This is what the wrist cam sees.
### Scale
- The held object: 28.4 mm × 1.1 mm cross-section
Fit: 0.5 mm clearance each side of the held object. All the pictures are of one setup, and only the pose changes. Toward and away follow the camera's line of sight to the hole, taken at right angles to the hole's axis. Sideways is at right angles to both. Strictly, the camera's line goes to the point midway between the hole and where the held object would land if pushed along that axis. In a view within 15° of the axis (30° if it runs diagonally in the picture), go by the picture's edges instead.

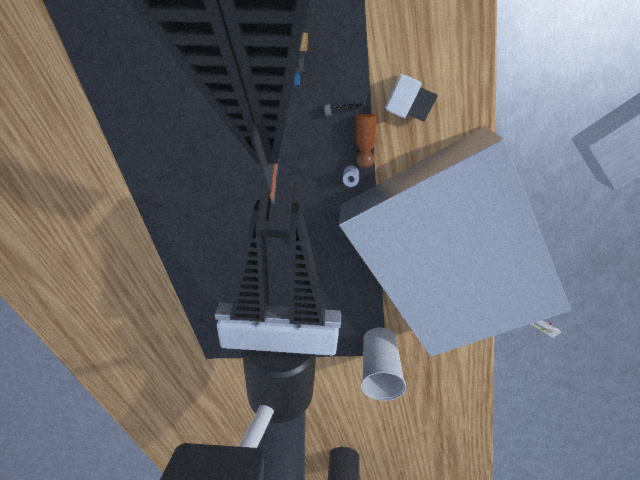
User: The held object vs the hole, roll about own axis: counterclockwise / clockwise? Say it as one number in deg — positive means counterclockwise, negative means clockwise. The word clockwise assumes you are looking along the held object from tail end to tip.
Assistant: 1
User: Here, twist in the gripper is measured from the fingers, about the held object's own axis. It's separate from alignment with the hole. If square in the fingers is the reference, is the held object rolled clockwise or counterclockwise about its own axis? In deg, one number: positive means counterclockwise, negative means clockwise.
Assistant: 0
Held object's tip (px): (275, 180)
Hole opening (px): (269, 198)

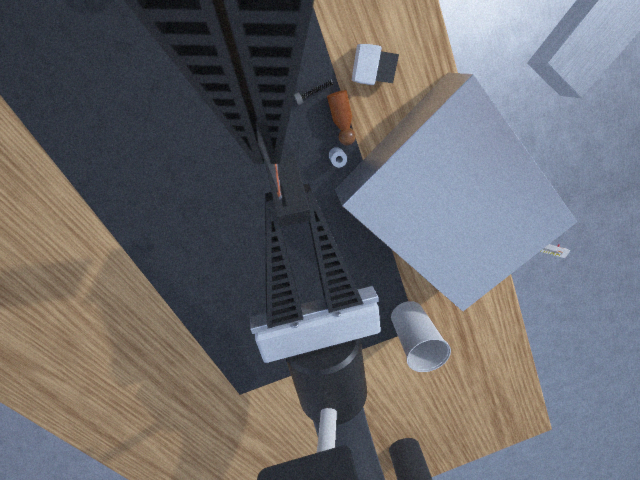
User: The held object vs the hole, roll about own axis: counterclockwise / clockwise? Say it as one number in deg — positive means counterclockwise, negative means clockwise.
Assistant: -6
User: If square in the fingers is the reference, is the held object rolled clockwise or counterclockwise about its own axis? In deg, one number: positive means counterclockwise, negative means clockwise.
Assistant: 10
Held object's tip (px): (277, 176)
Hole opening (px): (279, 185)

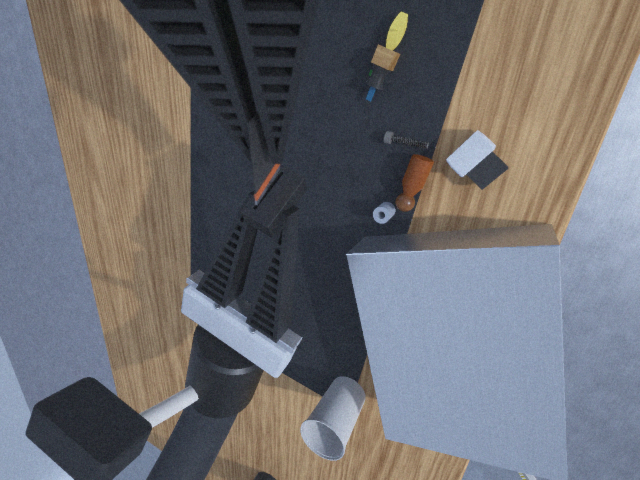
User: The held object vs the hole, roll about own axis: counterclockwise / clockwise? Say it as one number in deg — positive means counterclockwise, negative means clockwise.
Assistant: 9
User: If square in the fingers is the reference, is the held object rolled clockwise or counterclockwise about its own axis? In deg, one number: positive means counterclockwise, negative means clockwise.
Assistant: -20
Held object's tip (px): (268, 186)
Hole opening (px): (268, 189)

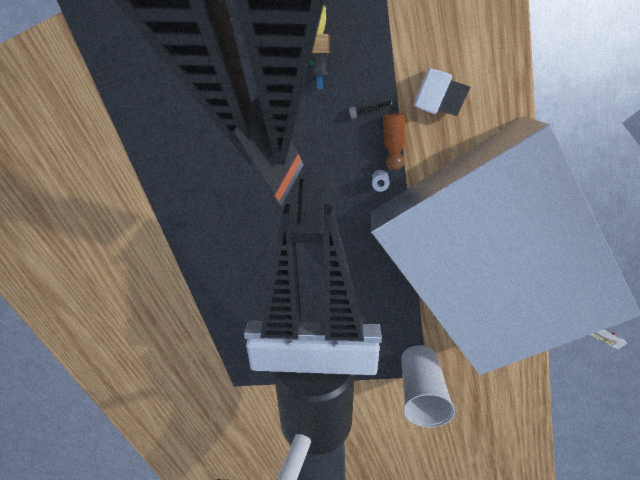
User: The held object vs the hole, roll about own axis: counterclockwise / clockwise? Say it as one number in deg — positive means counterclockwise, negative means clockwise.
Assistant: -22
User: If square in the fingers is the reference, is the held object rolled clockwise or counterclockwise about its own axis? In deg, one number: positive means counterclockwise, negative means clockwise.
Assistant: -23
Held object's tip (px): (291, 184)
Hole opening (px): (299, 200)

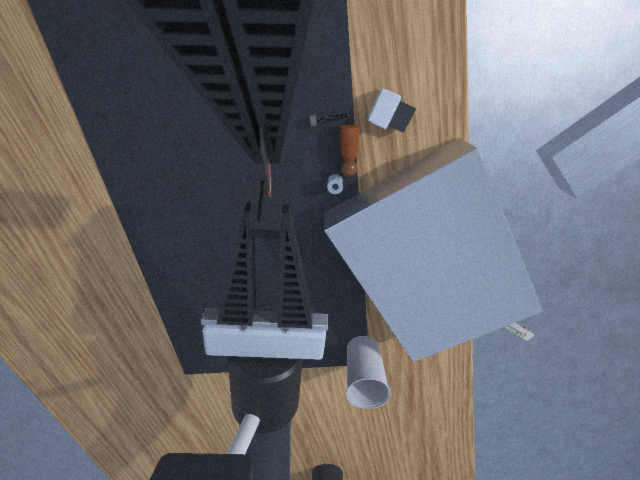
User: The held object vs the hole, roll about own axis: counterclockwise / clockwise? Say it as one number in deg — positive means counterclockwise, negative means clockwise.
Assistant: 6
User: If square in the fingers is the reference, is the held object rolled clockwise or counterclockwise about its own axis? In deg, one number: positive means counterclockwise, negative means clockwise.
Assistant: 5
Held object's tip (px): (269, 173)
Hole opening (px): (260, 199)

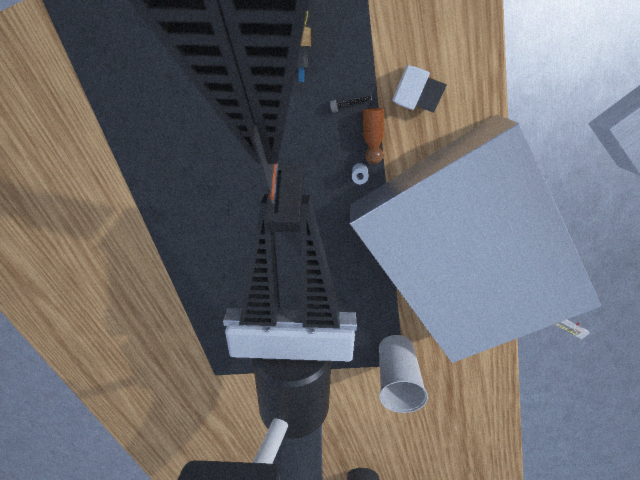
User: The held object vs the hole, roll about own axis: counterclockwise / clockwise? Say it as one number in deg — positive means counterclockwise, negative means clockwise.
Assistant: 0
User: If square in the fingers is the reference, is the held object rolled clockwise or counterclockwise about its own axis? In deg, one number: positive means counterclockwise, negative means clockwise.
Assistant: 0
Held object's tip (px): (275, 180)
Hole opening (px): (277, 190)

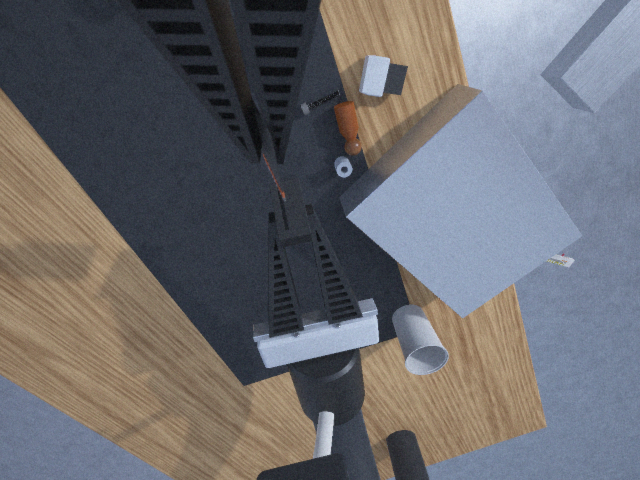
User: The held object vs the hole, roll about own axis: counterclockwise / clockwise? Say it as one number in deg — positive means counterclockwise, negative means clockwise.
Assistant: 13
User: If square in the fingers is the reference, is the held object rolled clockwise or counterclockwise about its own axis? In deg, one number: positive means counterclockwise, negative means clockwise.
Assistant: 27
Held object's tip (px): (275, 180)
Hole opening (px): (282, 207)

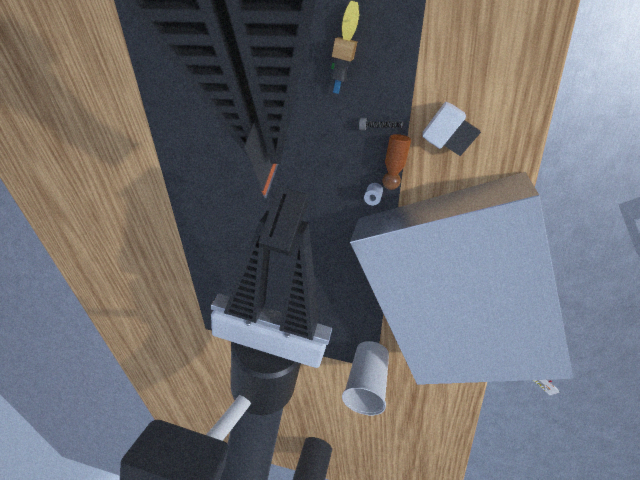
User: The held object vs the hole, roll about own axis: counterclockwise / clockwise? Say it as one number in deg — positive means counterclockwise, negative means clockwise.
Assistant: 0
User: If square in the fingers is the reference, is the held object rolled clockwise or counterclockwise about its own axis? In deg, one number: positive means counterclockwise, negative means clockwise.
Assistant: -15
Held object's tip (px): (273, 175)
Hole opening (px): (277, 214)
